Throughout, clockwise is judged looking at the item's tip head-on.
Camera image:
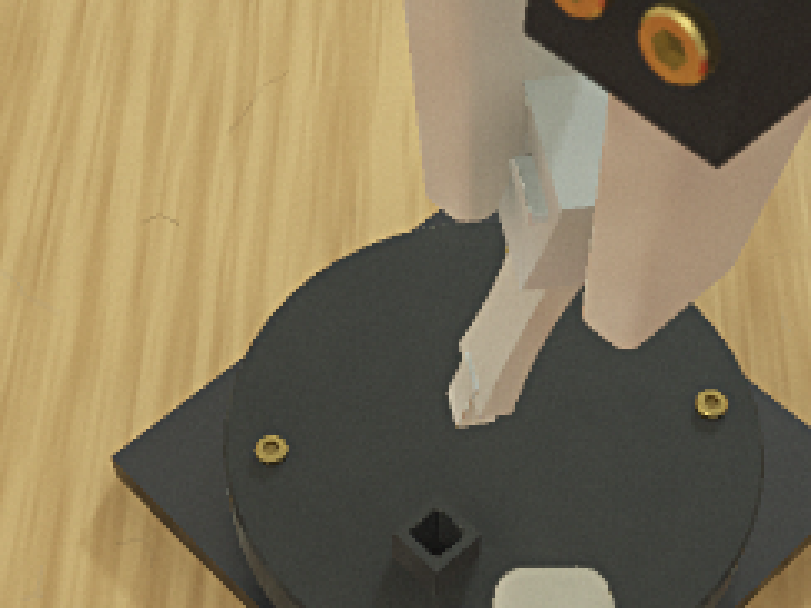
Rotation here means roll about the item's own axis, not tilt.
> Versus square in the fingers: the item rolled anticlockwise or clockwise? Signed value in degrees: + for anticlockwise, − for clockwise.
30
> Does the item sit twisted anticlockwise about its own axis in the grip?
Yes
